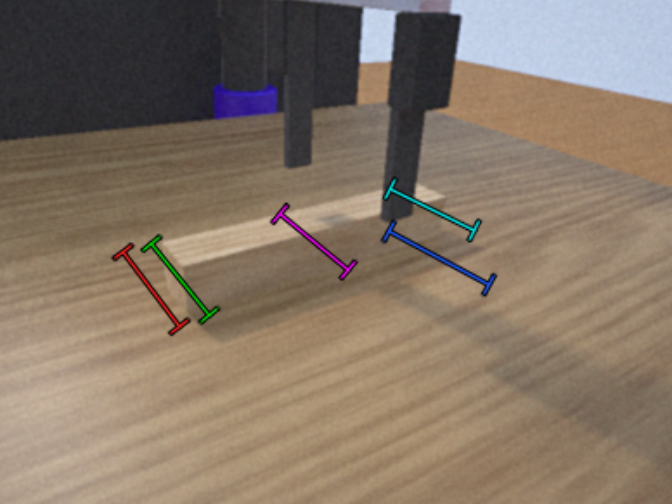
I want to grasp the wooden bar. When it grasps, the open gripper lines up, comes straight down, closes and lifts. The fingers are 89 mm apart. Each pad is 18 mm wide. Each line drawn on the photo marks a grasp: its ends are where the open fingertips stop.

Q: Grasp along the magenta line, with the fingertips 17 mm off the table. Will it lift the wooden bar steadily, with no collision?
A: Yes
